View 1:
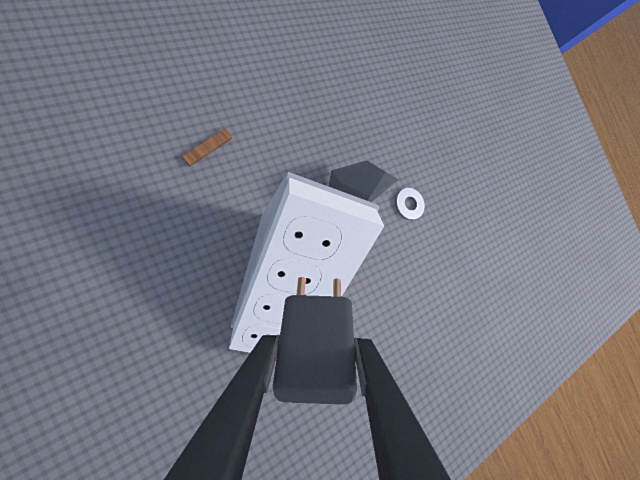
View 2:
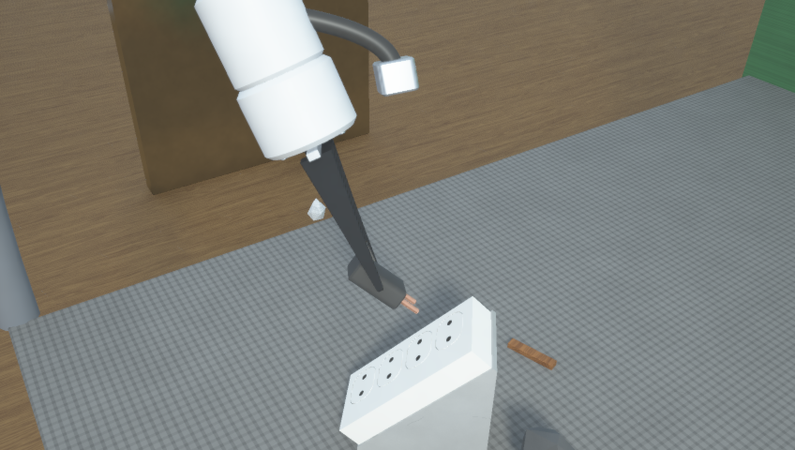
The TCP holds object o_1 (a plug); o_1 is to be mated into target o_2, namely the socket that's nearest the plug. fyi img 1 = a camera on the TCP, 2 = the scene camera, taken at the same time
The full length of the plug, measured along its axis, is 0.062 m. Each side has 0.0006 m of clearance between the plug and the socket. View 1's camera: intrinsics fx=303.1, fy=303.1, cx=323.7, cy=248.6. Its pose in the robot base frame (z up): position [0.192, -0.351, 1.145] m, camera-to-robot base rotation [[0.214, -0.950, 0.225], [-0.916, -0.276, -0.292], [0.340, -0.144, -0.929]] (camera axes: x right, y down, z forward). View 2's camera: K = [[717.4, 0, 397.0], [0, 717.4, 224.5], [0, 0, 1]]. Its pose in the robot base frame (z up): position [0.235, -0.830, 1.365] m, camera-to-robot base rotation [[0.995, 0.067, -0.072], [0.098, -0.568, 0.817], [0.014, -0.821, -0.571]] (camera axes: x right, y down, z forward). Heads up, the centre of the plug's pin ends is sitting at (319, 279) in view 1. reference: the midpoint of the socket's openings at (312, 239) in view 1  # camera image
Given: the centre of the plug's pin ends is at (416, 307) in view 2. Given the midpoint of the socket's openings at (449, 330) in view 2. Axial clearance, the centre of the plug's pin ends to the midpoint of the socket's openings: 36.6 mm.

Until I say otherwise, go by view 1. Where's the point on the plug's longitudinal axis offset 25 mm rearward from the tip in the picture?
(317, 318)

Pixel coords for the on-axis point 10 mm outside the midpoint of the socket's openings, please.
(313, 248)

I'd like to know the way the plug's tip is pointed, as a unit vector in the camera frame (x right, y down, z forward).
[0.02, -0.68, 0.74]

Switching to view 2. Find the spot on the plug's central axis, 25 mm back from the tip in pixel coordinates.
(391, 290)

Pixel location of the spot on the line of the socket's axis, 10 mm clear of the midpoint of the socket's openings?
(440, 323)

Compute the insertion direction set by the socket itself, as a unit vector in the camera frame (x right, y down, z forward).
[0.70, 0.63, 0.35]

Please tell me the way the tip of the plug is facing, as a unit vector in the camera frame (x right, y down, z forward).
[0.80, 0.56, 0.23]

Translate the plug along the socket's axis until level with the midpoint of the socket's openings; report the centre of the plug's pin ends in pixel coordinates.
(447, 333)

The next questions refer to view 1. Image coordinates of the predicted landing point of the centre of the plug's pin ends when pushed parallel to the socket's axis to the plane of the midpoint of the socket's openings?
(315, 242)

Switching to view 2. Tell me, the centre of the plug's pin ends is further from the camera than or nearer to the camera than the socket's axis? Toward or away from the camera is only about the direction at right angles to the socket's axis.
nearer

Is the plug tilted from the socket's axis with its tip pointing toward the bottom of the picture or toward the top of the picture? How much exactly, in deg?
6 degrees up

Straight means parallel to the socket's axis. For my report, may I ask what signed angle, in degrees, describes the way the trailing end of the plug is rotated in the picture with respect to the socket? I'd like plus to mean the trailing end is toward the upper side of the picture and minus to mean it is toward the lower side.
-6°

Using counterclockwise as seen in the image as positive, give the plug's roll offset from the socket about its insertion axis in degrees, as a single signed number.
21

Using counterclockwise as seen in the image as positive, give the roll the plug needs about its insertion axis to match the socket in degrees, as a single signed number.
-21

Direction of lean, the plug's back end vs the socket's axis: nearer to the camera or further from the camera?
further

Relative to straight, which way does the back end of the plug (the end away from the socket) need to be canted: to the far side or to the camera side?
Camera side

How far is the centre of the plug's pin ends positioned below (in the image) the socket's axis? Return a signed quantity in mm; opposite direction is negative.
2.6

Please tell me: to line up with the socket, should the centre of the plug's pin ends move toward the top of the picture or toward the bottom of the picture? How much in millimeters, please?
2.6 mm up
